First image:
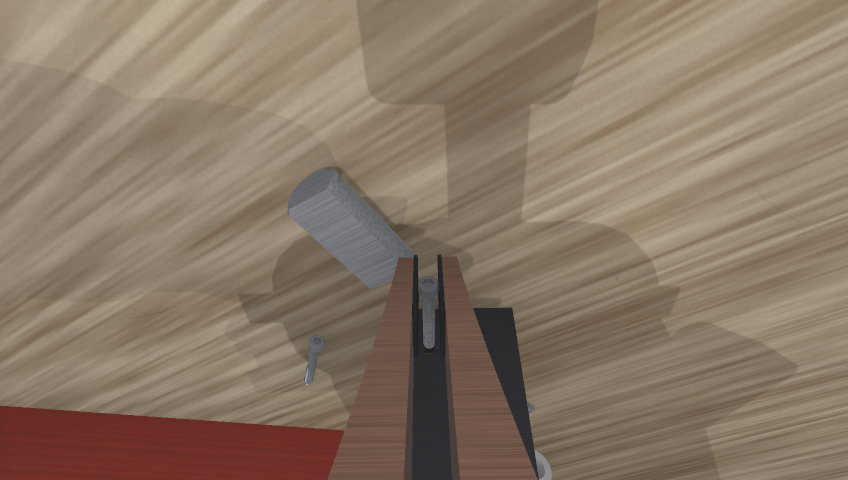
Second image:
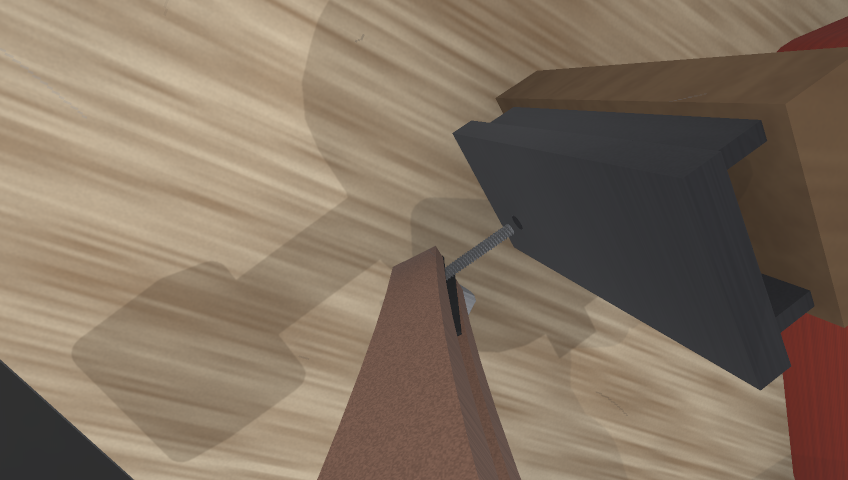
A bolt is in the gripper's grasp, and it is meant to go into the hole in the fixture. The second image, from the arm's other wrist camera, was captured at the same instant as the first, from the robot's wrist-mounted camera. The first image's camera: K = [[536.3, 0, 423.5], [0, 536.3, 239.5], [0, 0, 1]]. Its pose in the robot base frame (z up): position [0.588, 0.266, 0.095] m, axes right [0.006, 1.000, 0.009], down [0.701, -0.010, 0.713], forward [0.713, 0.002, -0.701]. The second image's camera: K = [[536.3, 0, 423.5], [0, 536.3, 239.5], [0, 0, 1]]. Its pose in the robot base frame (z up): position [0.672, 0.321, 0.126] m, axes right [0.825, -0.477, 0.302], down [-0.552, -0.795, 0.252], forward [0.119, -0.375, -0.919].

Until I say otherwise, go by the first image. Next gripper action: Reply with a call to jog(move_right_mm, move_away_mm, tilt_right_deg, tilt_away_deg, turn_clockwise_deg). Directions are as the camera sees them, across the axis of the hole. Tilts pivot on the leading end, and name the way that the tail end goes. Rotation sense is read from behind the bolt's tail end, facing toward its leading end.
jog(0.0, 0.5, 0, 0, 0)
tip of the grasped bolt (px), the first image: (429, 344)
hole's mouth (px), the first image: (429, 347)
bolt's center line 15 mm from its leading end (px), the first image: (428, 308)
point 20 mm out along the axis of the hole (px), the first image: (428, 299)
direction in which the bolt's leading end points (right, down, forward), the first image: [0.02, 0.70, 0.71]
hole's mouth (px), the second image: (517, 222)
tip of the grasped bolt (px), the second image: (510, 228)
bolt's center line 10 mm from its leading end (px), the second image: (475, 252)
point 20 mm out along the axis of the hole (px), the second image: (447, 271)
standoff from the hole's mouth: 2.2 mm
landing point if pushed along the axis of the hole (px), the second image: (518, 223)
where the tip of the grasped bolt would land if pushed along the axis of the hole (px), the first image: (429, 348)

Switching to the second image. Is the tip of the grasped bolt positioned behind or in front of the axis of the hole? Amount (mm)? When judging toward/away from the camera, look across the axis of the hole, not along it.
0.4 mm in front
